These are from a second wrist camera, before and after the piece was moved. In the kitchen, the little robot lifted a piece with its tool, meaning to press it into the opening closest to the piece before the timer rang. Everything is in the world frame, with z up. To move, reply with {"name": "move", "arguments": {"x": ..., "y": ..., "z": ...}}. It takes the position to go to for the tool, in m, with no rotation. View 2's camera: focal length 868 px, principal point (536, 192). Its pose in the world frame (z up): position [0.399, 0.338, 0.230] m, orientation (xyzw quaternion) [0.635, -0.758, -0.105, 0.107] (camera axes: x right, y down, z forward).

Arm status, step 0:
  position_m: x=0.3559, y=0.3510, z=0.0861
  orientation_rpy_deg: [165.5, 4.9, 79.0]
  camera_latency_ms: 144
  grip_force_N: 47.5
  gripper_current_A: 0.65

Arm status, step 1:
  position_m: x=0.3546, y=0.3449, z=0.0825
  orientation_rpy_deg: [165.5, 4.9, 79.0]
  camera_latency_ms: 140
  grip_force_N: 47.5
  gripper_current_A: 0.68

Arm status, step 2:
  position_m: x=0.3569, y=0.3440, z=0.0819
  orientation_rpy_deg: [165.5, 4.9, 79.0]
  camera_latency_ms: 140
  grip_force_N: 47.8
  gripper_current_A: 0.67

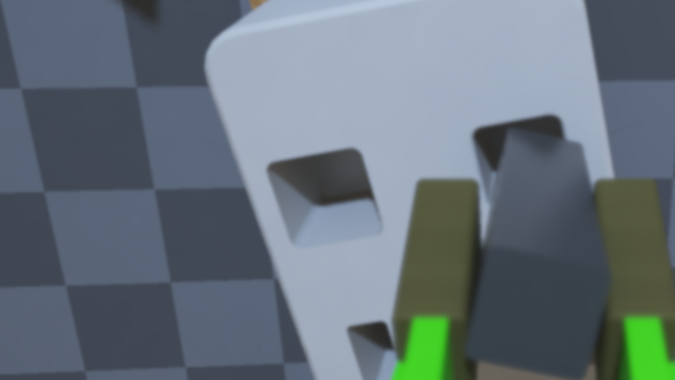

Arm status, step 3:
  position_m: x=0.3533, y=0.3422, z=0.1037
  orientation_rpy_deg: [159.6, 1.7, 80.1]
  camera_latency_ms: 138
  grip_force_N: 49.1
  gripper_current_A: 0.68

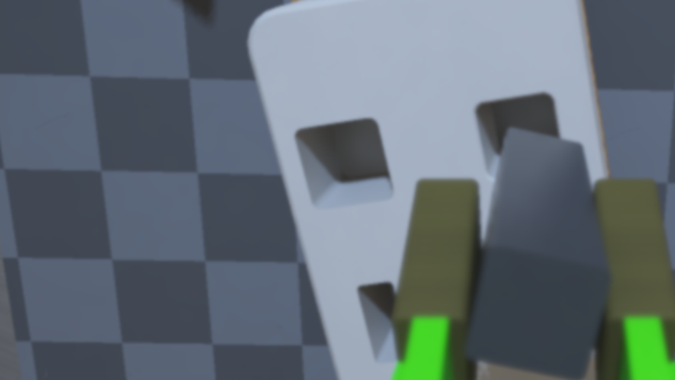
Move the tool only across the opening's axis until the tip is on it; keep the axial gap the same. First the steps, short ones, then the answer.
Now at x=0.3533, y=0.3422, z=0.1037
Move by x=0.0017, y=0.0049, z=-0.0005
x: 0.3533 + 0.0017 = 0.3550
y: 0.3422 + 0.0049 = 0.3471
z: 0.1037 - 0.0005 = 0.1032
=> {"name": "move", "arguments": {"x": 0.3550, "y": 0.3471, "z": 0.1032}}
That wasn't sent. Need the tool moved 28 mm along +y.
{"name": "move", "arguments": {"x": 0.3533, "y": 0.3702, "z": 0.1037}}
